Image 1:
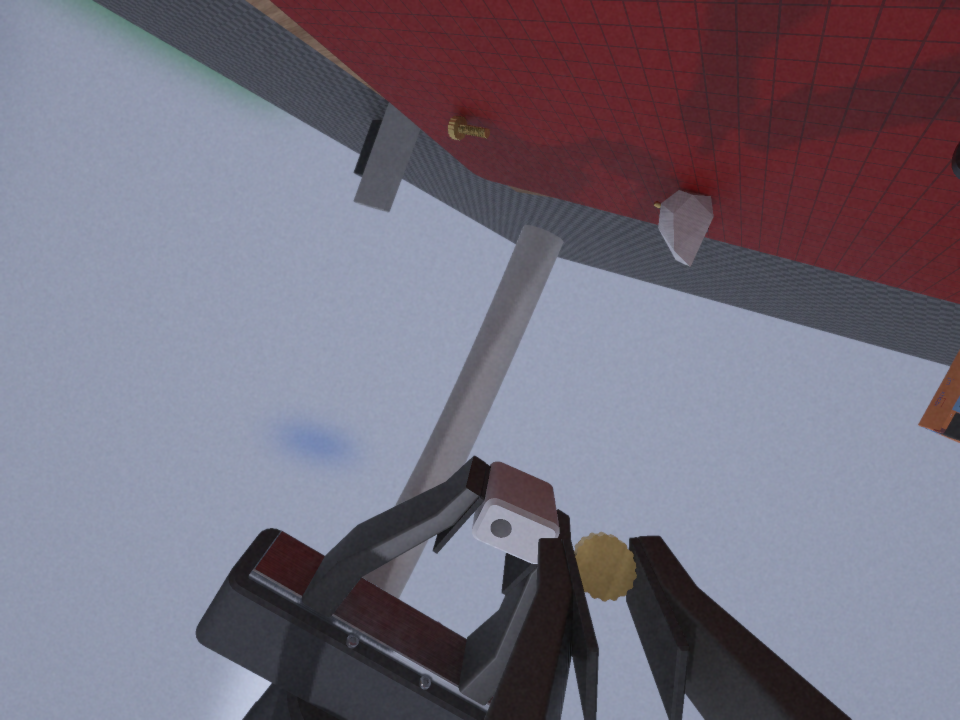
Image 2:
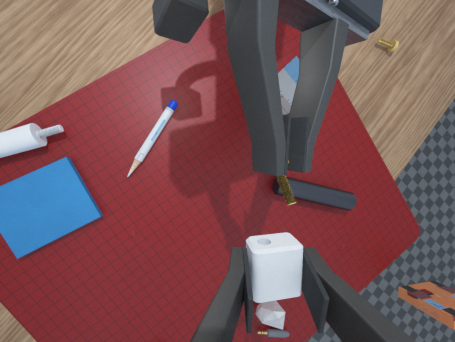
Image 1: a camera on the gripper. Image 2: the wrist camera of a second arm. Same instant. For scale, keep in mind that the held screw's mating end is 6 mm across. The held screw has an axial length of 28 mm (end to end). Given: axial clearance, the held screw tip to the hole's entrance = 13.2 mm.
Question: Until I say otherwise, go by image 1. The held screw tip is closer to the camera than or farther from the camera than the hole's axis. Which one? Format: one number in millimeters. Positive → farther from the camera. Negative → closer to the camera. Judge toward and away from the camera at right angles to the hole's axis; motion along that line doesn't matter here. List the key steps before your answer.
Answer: Image 1: leading end at [586, 548], hole at [501, 528]
Image 2: leading end at [291, 204], hole at [264, 241]
Let g be the gap along the axis, d the offset away from image 1's camera, and s the offset to the right in image 1
s ≈ 25.0 mm
In image 1 it looks 3.9 mm out along the axis: 0.57 g + 0.82 d - 0.11 s = 3.9
In image 2 it looks 20.8 mm out along the axis: 0.89 g - 0.29 d + 0.35 s = 20.8
Solving: g = 13.2 mm, d = -1.1 mm
Final answer: -1.1
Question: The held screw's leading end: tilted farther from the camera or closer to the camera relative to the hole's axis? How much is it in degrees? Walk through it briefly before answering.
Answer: Leading end at [586, 548]
20 mm back along its center line: [598, 561]
If it were straight, that would be at [598, 601]
The difference has a component of 32.8 px closer to the camera
At about 3.46 px/mm, that's 32.8 / 3.46 = 9.5 mm
Its rear end leans asin(9.5 / 20) = 28° that way, so its leading end points farther from the camera
Final answer: 28° farther
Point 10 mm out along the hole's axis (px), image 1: [500, 548]
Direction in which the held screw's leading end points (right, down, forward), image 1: [0.07, 0.24, 0.97]
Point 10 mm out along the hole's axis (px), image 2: [264, 222]
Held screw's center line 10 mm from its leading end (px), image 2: [285, 187]
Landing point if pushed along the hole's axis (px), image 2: [291, 226]
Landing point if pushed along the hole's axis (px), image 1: [580, 521]
